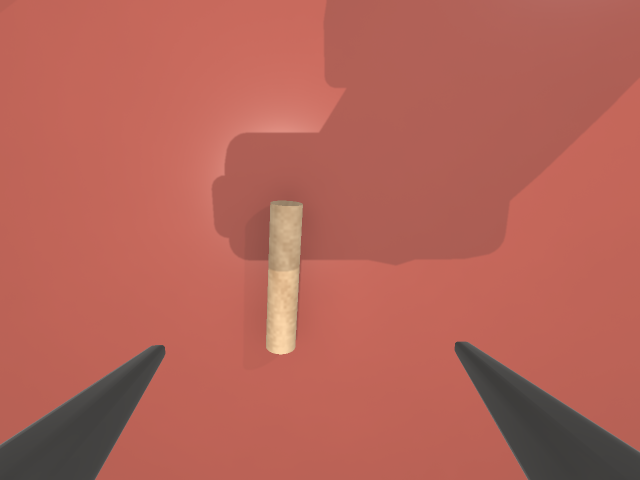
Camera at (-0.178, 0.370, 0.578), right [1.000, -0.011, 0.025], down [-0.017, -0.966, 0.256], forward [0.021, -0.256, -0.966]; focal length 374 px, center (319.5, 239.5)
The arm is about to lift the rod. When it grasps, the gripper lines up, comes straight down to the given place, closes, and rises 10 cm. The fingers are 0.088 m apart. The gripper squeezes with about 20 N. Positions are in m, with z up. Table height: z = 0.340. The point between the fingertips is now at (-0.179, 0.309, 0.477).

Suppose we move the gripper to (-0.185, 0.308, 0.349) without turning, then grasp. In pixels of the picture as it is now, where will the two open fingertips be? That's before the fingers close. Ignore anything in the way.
(231, 242) and (370, 241)

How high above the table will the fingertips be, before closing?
0.009 m

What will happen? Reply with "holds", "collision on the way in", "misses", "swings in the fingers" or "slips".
holds

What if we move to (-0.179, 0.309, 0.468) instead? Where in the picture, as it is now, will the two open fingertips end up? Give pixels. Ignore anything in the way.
(175, 335) and (444, 332)

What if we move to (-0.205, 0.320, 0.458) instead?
(104, 293) and (361, 291)
